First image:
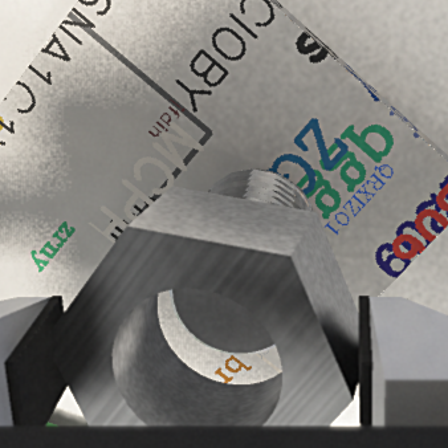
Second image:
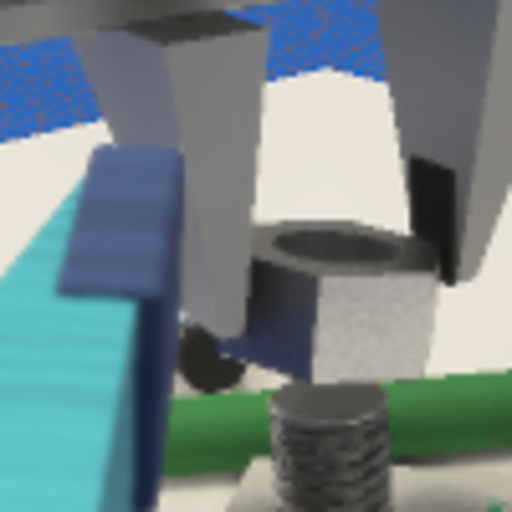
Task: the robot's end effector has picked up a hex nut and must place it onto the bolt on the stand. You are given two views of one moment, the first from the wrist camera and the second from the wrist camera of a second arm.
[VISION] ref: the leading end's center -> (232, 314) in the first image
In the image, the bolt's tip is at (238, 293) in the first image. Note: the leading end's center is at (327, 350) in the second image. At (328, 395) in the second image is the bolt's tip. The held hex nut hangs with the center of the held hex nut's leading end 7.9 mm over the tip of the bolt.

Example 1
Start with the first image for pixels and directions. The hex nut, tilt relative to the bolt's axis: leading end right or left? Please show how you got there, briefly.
Leading end at (232, 314)
10 mm back along its center line: (212, 345)
If it were straight, that would be at (223, 346)
The difference has a component of 11.3 px left
At about 8.24 px/mm, that's 11.3 / 8.24 = 1.4 mm
Its tail end leans asin(1.4 / 10) = 8° that way, so its leading end points right
=> Right
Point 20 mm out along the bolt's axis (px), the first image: (221, 354)
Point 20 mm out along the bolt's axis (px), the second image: (323, 278)
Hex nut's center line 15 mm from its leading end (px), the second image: (335, 259)
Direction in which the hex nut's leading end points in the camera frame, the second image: [-0.07, 0.96, 0.26]
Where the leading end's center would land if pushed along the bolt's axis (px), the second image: (328, 395)
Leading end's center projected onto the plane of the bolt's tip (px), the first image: (238, 293)
